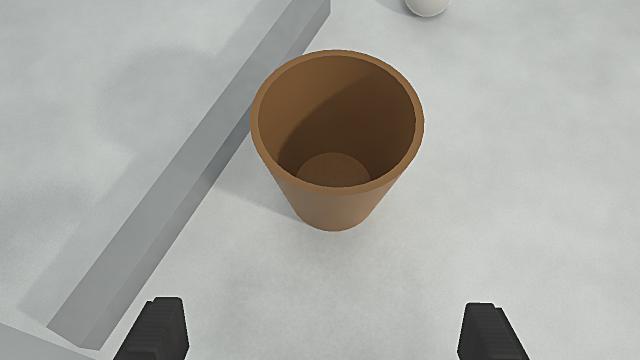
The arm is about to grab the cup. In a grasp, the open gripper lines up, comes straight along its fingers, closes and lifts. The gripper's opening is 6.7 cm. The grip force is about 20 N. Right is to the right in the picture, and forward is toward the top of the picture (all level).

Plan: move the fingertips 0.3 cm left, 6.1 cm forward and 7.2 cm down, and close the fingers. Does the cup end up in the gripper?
No.

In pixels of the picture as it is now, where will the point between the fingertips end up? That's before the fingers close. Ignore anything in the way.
[314, 205]

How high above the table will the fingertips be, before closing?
4.1 cm
